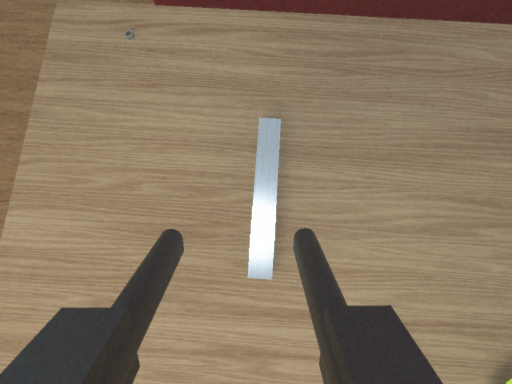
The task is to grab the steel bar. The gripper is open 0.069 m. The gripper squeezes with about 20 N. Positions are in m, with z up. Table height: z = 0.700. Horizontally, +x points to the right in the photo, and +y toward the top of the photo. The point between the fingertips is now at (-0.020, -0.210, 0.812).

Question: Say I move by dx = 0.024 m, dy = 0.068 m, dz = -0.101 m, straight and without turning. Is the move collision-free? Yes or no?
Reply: Yes

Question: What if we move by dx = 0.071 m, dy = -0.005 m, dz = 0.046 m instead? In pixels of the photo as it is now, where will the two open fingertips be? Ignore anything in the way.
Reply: (312, 255) and (464, 254)

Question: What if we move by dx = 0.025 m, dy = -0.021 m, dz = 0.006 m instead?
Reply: (220, 279) and (337, 278)

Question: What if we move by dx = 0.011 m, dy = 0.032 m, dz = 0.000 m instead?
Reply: (202, 192) and (308, 192)

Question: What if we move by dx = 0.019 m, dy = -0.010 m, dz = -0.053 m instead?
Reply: (223, 254) and (307, 254)

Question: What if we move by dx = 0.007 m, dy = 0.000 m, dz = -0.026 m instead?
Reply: (202, 243) and (297, 242)

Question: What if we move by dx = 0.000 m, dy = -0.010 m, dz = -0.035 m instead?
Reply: (195, 256) and (286, 255)

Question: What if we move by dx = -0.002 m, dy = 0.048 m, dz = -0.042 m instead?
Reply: (197, 183) and (281, 183)
